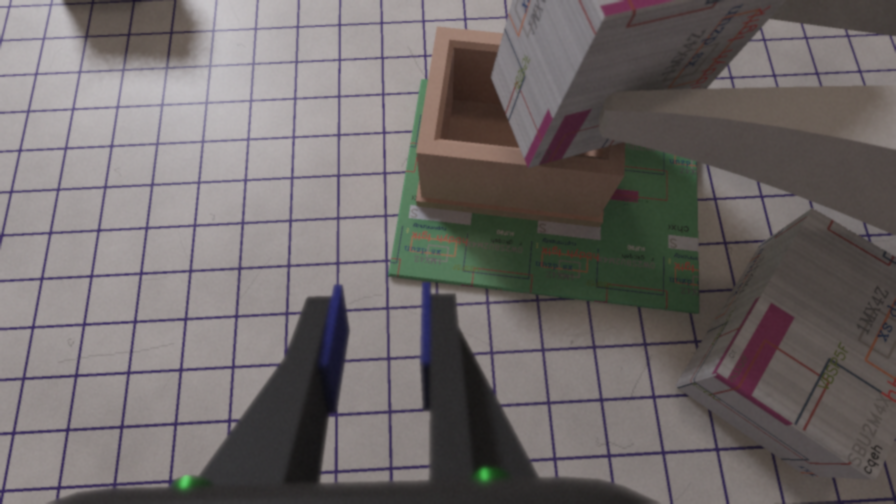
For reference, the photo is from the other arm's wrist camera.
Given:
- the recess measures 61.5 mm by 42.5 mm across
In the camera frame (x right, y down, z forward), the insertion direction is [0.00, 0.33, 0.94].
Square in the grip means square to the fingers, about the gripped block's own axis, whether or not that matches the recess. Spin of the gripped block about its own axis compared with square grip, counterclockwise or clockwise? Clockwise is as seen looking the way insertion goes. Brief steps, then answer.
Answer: Across its bottom, its midline runs from (561, 63) to (599, 147)
Square in the fingers, that would run from (582, 62) to (577, 148)
So it's rolled about 26° counterclockwise
Final answer: counterclockwise
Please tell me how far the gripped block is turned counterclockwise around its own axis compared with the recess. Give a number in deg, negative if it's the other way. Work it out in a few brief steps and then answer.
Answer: Across its bottom, its midline runs from (561, 63) to (599, 147)
Matched to the recess, that would run from (582, 62) to (577, 148)
So it's rolled about 26° counterclockwise
Final answer: 26
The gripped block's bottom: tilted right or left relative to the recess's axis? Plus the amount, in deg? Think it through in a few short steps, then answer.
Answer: Bottom at (580, 104)
50 mm back along its center line: (632, 10)
If it were straight, that would be at (616, 7)
The difference has a component of 17.2 px right
At about 3.46 px/mm, that's 17.2 / 3.46 = 5.0 mm
Its tail end leans asin(5.0 / 50) = 6° that way, so its bottom points left
Final answer: left, 6°
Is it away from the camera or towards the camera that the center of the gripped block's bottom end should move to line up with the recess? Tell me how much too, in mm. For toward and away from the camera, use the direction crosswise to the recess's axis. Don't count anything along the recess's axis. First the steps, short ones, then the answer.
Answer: Bottom at (580, 104), recess at (525, 97)
Gap along the axis ≈ 5.4 mm
Pushed straight in, it lands at (577, 112)
Its miss has a component of 1.8 px towards the camera
Scale that way ≈ 2.23 px/mm
Offset = 1.8 / 2.23 = 0.8 mm
Final answer: away, 0.8 mm
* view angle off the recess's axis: 35°
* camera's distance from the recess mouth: 23.5 cm
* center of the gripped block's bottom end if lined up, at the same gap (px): (527, 89)
